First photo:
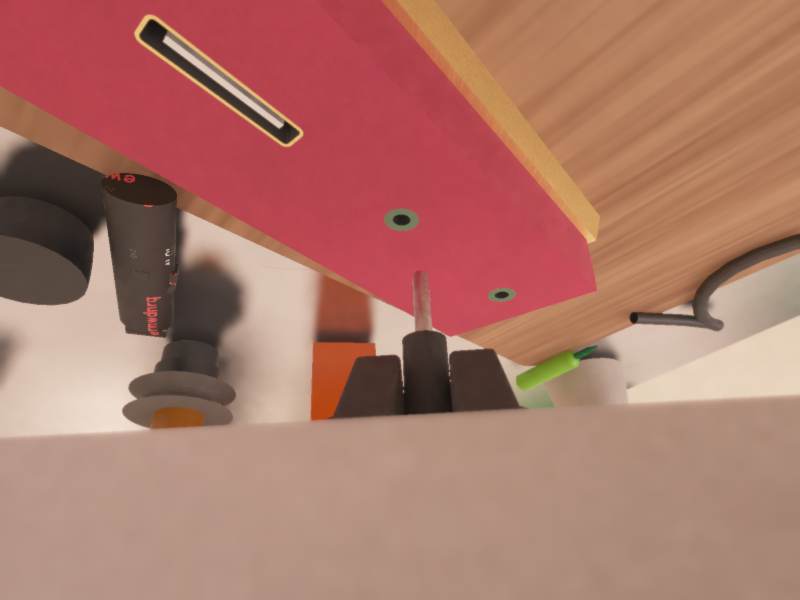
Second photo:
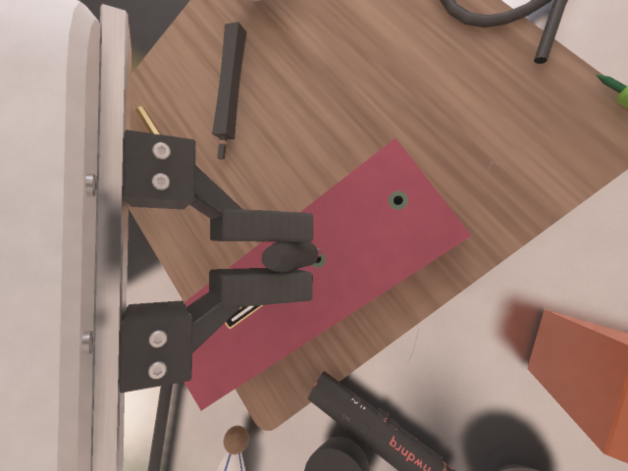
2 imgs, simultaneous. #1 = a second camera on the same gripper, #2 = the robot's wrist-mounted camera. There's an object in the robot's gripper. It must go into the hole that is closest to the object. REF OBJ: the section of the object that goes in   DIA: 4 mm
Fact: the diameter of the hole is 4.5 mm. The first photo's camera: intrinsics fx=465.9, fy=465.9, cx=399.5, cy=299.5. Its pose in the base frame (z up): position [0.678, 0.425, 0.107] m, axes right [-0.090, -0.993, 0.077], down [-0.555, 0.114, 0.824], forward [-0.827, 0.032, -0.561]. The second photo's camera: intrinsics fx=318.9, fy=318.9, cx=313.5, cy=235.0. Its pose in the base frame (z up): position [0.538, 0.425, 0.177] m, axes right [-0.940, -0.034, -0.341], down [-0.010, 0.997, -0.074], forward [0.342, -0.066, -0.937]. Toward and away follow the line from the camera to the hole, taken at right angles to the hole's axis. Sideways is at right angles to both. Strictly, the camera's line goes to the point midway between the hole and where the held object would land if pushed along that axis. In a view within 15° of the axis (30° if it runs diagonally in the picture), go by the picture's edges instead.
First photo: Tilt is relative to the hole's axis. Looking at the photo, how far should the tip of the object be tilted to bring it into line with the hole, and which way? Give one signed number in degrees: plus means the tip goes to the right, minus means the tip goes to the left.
3°

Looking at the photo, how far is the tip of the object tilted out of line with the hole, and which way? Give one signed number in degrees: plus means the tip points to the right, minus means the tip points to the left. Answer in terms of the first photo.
-3°

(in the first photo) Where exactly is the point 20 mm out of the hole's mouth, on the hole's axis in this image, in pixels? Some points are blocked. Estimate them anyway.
(399, 288)

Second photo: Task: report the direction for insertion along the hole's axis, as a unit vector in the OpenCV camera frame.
[0.27, -0.04, 0.96]

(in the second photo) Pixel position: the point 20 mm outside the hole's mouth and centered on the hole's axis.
(305, 263)

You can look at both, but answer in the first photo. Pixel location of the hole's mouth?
(401, 219)

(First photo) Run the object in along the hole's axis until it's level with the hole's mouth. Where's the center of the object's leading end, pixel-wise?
(420, 229)

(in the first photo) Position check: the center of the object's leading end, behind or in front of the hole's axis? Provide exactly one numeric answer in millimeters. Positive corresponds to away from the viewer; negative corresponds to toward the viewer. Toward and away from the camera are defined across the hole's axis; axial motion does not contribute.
4

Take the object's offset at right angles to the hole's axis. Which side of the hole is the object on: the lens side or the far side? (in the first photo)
the far side

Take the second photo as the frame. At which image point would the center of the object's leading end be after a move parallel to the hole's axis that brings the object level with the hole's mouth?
(325, 250)

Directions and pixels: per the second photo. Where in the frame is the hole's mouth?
(317, 258)

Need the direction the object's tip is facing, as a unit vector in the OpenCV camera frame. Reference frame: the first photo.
[-0.03, -0.86, 0.51]

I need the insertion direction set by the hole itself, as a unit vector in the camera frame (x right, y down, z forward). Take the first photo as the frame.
[0.02, -0.87, 0.49]

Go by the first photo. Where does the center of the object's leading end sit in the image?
(420, 273)

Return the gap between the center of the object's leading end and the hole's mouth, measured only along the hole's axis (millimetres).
14 mm

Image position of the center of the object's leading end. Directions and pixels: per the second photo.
(318, 252)

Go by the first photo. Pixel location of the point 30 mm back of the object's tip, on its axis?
(427, 391)

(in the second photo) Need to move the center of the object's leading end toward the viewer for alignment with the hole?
No

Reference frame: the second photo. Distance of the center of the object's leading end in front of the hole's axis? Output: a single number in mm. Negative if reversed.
6
